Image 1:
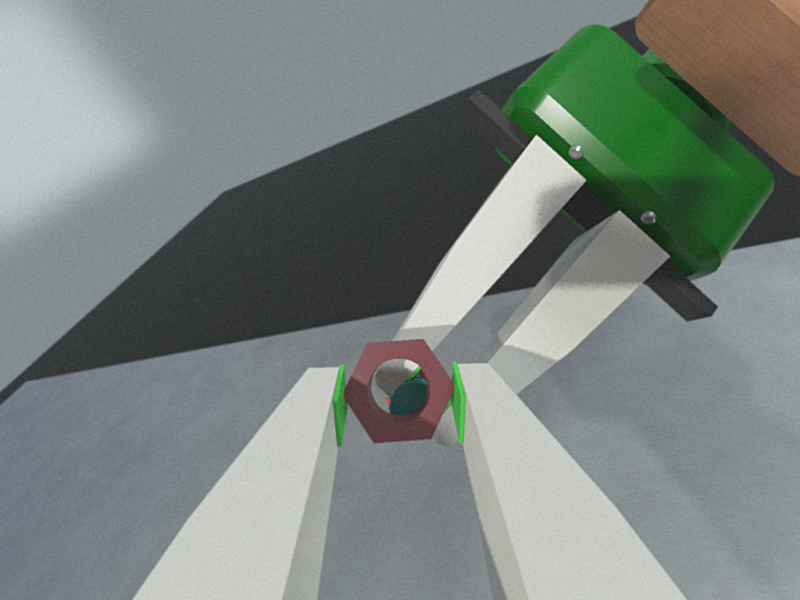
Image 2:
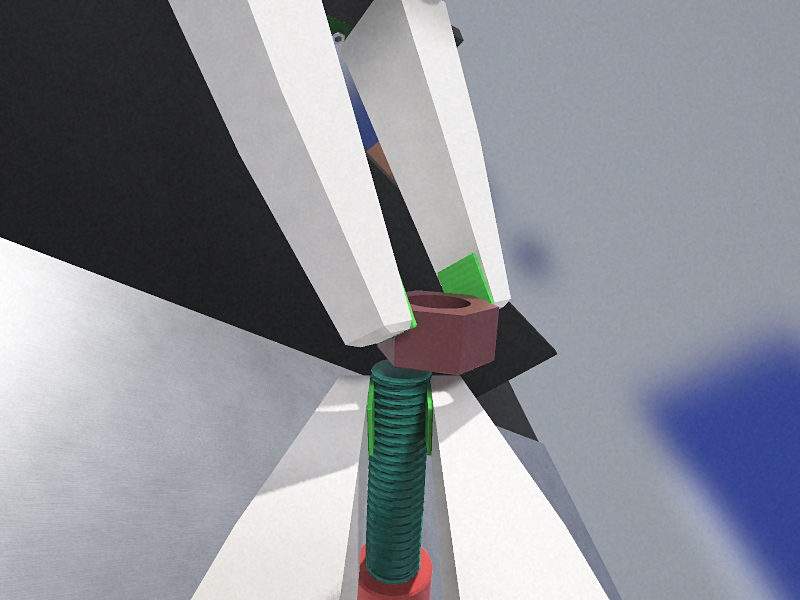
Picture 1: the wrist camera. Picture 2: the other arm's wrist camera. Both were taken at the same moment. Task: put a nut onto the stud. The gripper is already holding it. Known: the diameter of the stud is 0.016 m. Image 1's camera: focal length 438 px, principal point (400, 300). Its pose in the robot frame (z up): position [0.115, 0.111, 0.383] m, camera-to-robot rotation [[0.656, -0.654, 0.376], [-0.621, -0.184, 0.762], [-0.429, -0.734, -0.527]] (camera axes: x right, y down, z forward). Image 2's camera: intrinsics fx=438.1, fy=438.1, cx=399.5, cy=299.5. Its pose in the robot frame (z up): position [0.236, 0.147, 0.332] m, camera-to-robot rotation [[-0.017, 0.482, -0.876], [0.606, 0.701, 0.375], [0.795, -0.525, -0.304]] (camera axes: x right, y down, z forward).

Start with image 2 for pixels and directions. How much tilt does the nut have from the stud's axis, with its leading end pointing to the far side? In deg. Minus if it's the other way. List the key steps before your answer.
Leading end at (434, 354)
10 mm back along its center line: (436, 315)
If it were straight, that would be at (436, 315)
The difference has a component of 0.1 px to the far side
At about 0.97 px/mm, that's 0.1 / 0.97 = 0.1 mm
Its back end leans asin(0.1 / 10) = 1° that way, so its leading end points to the near side
So: -1

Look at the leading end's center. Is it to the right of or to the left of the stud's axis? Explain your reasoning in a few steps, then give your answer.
Leading end at (434, 354), stud at (401, 368)
Gap along the axis ≈ 4.5 mm
Pushed straight on, it lands at (433, 371)
Its miss has a component of 31.6 px right
Scale that way ≈ 3.93 px/mm
Offset = 31.6 / 3.93 = 8.0 mm
So: Right

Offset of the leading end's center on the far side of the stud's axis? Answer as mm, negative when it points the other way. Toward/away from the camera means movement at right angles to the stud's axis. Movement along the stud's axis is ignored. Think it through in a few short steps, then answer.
Leading end at (434, 354), stud at (401, 368)
Gap along the axis ≈ 4.5 mm
Pushed straight on, it lands at (433, 371)
Its miss has a component of 1.2 px to the near side
Scale that way ≈ 1.41 px/mm
Offset = 1.2 / 1.41 = 0.9 mm
So: -0.9
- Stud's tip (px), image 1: (415, 407)
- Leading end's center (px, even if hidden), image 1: (399, 386)
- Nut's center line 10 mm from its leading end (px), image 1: (399, 389)
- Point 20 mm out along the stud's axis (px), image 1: (418, 416)
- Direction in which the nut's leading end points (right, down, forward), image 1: [0.00, 0.12, 0.99]
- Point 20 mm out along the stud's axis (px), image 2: (405, 291)
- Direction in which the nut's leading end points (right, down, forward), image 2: [-0.05, 0.98, 0.20]
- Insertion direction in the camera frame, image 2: [-0.04, 0.98, 0.21]
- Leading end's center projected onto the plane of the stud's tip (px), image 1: (399, 385)
